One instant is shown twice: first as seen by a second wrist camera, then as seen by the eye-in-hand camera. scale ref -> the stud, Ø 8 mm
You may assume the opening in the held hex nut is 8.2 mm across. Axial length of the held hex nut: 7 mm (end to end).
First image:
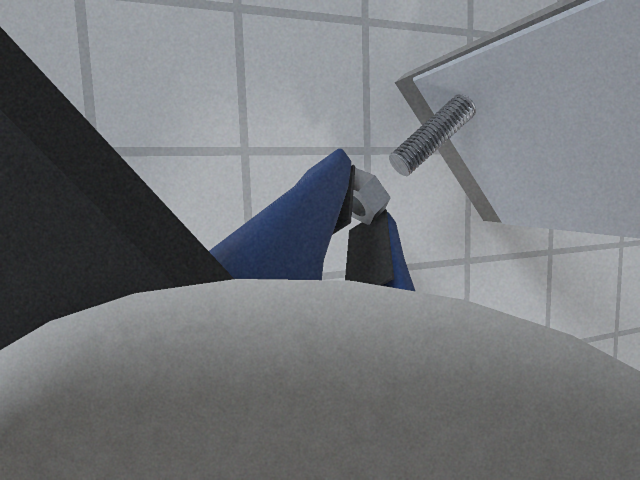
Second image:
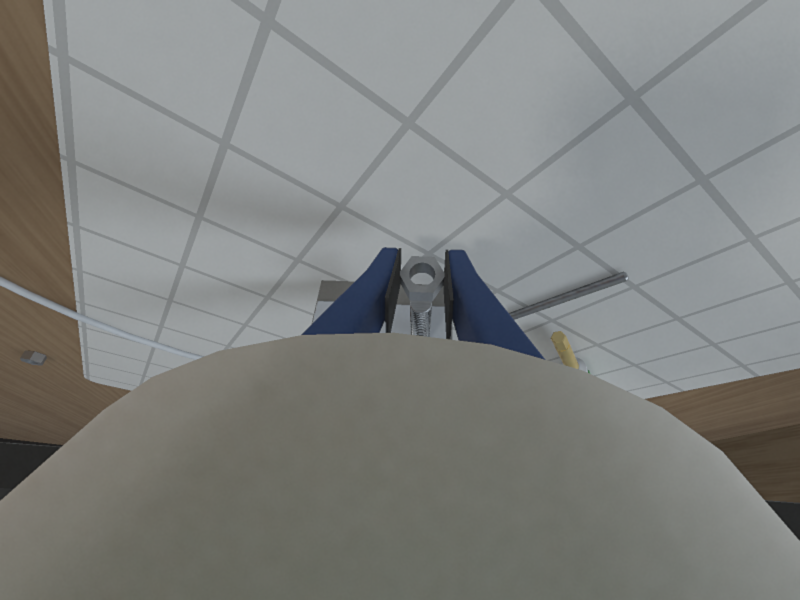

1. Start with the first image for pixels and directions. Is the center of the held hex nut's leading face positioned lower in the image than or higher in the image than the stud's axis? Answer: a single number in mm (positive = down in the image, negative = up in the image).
-0.6
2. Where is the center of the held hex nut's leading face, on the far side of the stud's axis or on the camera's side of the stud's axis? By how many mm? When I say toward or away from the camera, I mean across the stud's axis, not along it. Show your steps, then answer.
The first image: leading end at (370, 188), stud at (398, 165)
The second image: leading end at (421, 283), stud at (420, 303)
Let g be the gap along the axis, d the offset away from the first image's camera, and s the offset downward in the first image
s ≈ -0.6 mm
In the first image it looks 9.5 mm out along the axis: 0.91 g + 0.41 d = 9.5
In the second image it looks 6.6 mm out along the axis: 0.53 g + 0.82 d - 0.23 s = 6.6
Solving: g = 9.7 mm, d = 1.6 mm
So: Far side, 1.6 mm
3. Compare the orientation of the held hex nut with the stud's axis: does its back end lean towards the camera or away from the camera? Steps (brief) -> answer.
If it were straight, the held hex nut would be seen about 70° from end-on
It's seen about 62° from end-on
Its back end leans 70 - 62 = 8° towards the camera, so its leading end points away from the camera
So: Towards
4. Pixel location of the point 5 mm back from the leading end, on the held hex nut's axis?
(358, 200)
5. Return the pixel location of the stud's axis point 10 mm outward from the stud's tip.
(372, 189)
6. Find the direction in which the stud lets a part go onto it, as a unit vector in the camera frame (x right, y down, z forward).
[0.73, -0.66, 0.19]
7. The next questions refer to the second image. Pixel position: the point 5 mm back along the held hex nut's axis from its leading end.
(422, 276)
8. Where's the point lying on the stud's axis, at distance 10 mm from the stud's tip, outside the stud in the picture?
(421, 287)
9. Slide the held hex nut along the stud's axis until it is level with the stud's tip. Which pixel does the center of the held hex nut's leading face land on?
(421, 299)
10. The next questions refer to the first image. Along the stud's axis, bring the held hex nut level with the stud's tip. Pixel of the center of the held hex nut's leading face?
(395, 165)
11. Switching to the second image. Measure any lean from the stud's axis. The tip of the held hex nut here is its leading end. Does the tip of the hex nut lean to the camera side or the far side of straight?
It leans to the far side, by 8°.
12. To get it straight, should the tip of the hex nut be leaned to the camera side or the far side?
Lean it 8° to the camera side.
